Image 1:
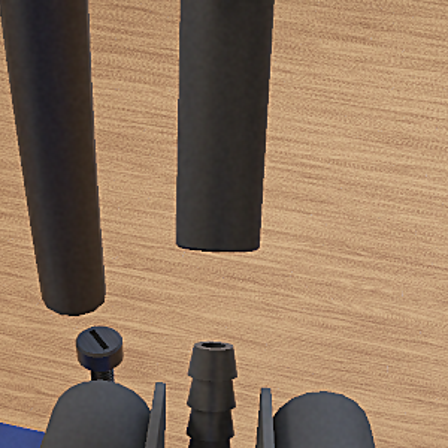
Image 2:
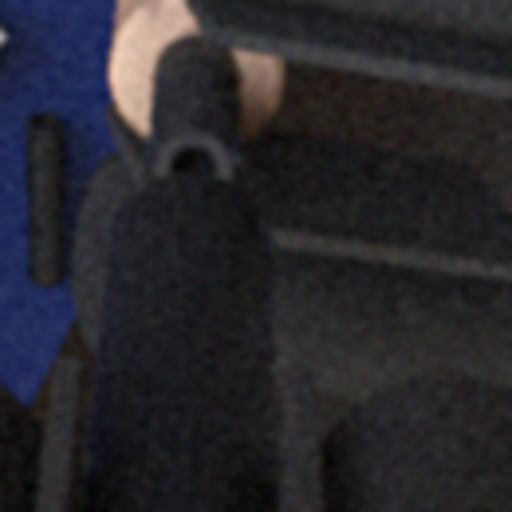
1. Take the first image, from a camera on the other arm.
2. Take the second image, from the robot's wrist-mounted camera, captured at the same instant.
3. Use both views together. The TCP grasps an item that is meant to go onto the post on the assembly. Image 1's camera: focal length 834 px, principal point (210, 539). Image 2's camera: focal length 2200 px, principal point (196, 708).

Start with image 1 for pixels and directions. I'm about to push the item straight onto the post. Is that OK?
Yes. It's lined up and straight, so slide it straight on.
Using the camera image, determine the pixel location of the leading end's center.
(217, 247)
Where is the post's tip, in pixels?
(213, 345)
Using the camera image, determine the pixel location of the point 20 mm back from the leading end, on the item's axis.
(225, 43)
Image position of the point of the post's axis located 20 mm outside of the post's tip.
(221, 160)
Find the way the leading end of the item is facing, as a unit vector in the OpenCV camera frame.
[-0.04, 0.91, 0.42]
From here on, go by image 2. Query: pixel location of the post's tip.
(193, 168)
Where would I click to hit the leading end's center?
(190, 247)
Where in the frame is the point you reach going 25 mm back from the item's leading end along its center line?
(181, 472)
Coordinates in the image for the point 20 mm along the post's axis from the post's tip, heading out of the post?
(188, 320)
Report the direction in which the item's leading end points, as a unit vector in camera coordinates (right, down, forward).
[0.01, -0.61, 0.79]
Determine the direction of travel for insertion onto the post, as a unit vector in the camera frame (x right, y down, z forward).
[0.01, -0.61, 0.79]
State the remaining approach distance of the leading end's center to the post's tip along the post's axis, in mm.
11.0 mm
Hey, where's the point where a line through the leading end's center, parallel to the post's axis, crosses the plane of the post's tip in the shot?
(193, 168)
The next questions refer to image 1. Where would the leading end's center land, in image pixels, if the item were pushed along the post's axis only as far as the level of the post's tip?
(213, 345)
